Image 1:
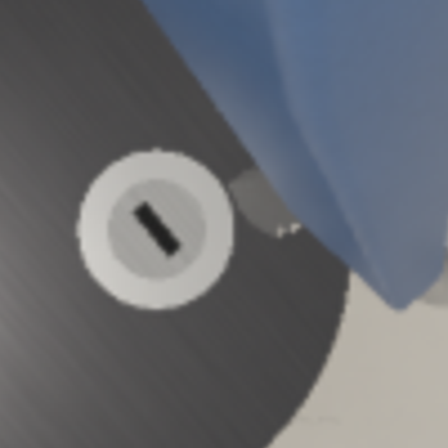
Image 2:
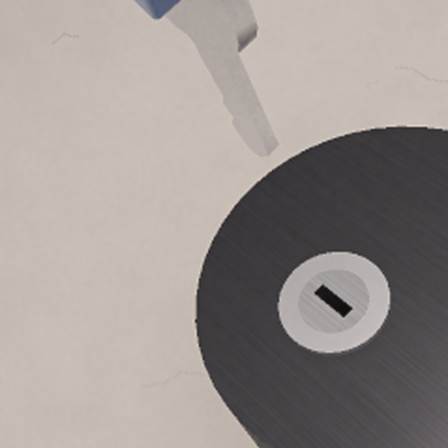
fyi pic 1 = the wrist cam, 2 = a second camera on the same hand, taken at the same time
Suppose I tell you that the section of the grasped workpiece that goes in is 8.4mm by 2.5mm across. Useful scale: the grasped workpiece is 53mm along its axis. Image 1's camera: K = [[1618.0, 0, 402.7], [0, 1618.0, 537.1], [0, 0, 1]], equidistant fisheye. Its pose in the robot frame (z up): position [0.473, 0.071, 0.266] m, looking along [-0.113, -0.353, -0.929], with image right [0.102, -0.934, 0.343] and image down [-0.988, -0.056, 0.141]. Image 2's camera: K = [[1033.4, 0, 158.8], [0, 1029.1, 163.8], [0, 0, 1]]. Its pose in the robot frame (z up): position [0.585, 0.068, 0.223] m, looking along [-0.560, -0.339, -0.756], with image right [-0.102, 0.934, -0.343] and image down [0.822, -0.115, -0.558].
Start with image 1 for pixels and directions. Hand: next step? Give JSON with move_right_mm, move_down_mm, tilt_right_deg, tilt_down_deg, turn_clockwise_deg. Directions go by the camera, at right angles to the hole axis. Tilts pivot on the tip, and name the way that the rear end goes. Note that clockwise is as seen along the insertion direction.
{"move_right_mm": 0.0, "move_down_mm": 0.0, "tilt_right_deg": 0, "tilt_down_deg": 0, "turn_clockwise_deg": 0}

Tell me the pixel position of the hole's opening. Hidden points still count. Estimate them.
(157, 229)

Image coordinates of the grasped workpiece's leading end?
(253, 209)

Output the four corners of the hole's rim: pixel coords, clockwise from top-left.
(130, 212), (145, 200), (183, 246), (168, 258)

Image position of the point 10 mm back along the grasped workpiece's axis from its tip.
(278, 204)

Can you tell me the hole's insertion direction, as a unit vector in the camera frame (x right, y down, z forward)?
[-0.34, -0.14, 0.93]

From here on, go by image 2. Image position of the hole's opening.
(333, 300)

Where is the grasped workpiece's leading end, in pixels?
(261, 148)

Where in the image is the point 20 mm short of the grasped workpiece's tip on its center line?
(224, 71)

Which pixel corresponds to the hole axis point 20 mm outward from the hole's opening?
(310, 252)

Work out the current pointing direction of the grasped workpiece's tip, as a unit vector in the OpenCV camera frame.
[0.34, 0.56, 0.76]

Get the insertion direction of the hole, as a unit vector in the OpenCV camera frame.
[0.34, 0.56, 0.76]

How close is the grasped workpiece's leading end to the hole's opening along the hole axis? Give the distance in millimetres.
54.1 mm

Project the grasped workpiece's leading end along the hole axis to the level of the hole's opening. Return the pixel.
(333, 300)

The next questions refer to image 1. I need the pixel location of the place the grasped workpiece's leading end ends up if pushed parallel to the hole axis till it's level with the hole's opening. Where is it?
(157, 229)
